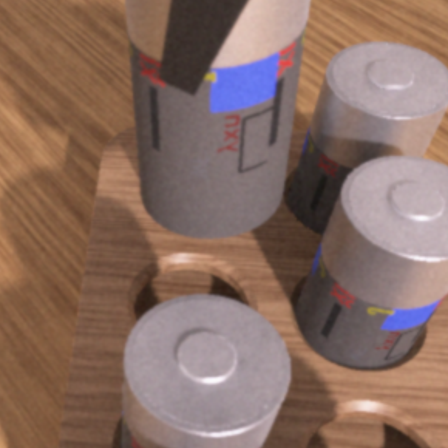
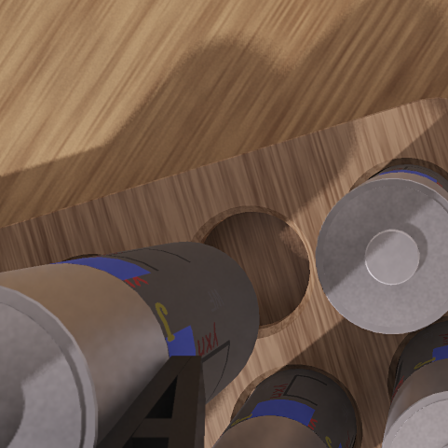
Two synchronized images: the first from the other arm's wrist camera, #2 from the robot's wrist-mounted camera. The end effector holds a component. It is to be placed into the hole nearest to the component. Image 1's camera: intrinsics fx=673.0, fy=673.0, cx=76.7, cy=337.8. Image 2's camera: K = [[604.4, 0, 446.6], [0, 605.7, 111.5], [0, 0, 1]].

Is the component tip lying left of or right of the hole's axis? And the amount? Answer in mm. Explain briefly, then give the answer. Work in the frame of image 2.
Tip at (181, 321), hole at (249, 272)
Gap along the axis ≈ 44.7 mm
Pushed straight in, it lands at (250, 271)
Its miss has a component of 1.0 px right
Scale that way ≈ 3.51 px/mm
Offset = 1.0 / 3.51 = 0.3 mm
=> Right, 0.3 mm

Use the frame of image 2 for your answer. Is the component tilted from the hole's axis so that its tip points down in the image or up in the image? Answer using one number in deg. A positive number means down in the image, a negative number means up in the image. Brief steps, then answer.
Tip at (181, 321)
50 mm back along its center line: (15, 401)
If it were straight, that would be at (10, 444)
The difference has a component of 42.0 px up in the image
At about 7.92 px/mm, that's 42.0 / 7.92 = 5.3 mm
Its tail end leans asin(5.3 / 50) = 6° that way, so its tip points down in the image
=> 6
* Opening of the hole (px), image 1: (191, 302)
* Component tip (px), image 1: (210, 189)
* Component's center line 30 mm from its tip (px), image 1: (213, 76)
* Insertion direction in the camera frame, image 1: [0.04, 0.55, 0.84]
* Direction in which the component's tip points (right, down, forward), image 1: [0.14, 0.58, 0.80]
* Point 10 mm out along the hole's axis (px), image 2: (237, 281)
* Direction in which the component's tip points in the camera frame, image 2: [-0.01, 0.14, 0.99]
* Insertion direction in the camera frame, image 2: [0.00, 0.03, 1.00]
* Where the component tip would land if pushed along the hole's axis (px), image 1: (191, 301)
